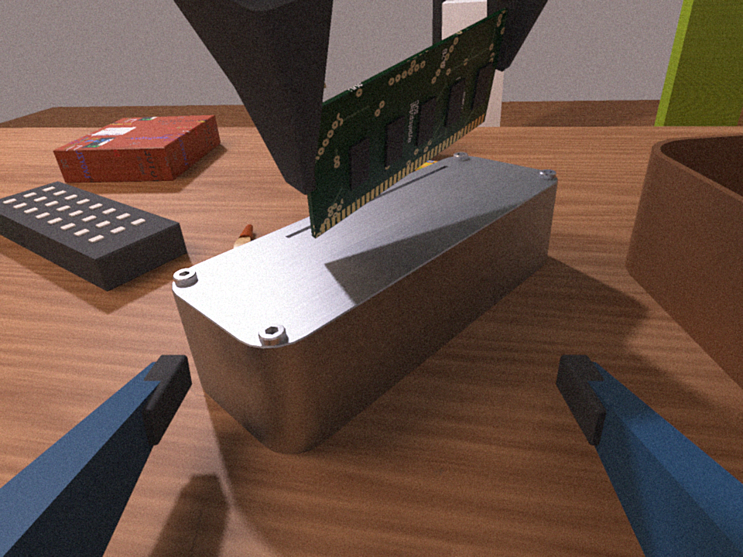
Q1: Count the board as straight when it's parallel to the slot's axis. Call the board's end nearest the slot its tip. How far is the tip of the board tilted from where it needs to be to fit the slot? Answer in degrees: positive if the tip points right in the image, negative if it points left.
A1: -4°
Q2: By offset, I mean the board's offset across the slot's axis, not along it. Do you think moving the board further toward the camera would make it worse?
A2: Yes
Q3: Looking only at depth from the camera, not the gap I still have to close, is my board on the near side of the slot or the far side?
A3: It's on the near side.
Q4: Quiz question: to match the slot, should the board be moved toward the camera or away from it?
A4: Away from it
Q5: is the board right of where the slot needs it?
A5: yes
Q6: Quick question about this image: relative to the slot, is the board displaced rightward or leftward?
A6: It's displaced rightward.
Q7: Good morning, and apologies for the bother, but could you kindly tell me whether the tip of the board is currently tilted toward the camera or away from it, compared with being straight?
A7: Away
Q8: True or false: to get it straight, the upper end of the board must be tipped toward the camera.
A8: False
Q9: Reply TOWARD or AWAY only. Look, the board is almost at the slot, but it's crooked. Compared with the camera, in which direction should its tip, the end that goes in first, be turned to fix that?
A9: TOWARD
